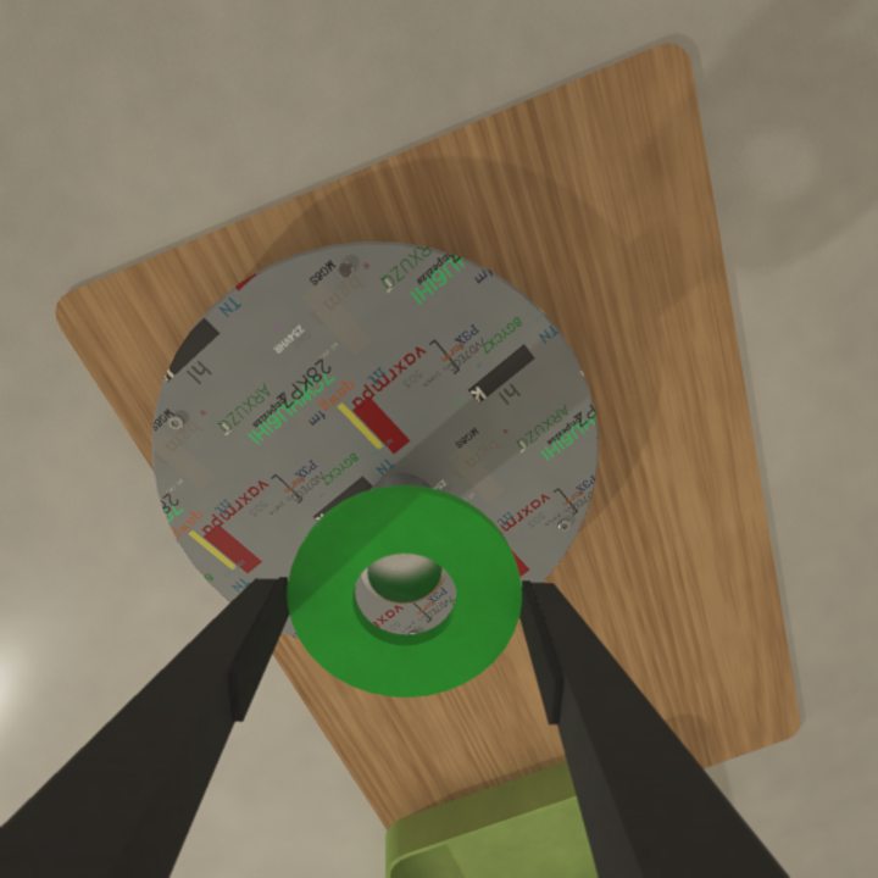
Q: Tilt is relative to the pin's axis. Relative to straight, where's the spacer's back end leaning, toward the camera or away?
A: It's leaning toward the camera.

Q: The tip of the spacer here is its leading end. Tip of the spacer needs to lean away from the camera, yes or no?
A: No

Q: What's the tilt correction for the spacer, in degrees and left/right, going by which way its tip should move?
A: 4° left

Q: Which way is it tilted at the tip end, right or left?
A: right

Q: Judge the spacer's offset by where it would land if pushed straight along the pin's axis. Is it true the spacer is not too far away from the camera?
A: Yes

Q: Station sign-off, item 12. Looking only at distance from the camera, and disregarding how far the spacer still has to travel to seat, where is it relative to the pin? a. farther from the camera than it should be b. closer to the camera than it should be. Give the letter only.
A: b

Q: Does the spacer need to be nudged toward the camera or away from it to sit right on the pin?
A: Away from it
